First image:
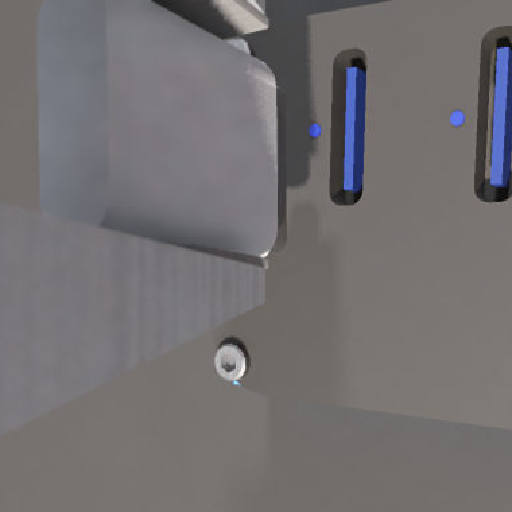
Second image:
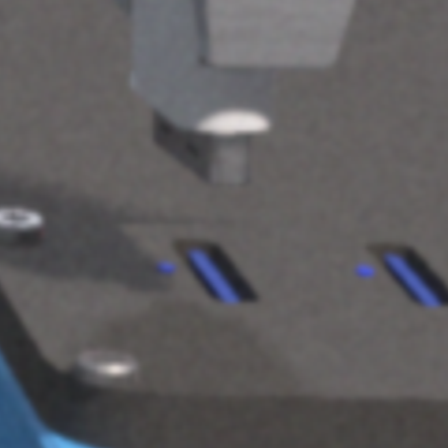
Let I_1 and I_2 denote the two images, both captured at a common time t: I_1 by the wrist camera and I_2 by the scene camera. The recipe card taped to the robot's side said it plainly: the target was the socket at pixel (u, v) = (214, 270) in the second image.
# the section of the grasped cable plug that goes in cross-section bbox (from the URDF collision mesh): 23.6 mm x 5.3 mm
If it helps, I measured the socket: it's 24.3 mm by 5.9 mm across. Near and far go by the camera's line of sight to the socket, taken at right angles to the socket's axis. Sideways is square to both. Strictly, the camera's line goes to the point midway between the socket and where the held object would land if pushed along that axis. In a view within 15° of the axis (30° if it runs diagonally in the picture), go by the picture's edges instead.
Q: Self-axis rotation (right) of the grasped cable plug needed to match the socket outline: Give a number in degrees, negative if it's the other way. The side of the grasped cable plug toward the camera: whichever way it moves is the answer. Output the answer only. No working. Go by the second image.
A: -4
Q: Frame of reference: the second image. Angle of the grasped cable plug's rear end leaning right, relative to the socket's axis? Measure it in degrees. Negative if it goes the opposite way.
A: -3
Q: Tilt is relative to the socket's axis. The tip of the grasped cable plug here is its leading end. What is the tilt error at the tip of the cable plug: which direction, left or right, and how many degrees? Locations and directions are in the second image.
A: Right, 3°
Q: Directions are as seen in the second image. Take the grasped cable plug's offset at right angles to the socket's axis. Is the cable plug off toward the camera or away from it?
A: toward
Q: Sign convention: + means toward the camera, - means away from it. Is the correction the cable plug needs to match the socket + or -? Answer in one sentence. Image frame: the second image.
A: The correction is -.
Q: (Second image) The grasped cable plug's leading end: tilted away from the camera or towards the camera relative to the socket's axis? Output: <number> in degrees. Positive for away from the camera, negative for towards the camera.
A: -2
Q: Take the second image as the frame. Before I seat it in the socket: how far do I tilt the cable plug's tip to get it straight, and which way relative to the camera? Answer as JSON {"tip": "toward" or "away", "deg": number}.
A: {"tip": "away", "deg": 2}
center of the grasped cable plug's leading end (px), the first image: (271, 171)
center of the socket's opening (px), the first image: (347, 128)
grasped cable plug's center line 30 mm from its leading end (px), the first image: (113, 121)
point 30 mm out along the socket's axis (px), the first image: (241, 83)
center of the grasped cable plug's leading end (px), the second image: (200, 162)
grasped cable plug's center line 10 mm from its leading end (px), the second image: (201, 75)
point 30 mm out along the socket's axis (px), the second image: (232, 19)
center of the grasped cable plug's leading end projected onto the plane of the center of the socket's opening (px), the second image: (191, 291)
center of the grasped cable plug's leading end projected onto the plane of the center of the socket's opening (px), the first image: (320, 182)
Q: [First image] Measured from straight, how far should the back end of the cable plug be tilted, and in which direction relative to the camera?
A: 3°, toward the camera
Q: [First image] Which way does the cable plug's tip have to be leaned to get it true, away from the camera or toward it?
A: Away
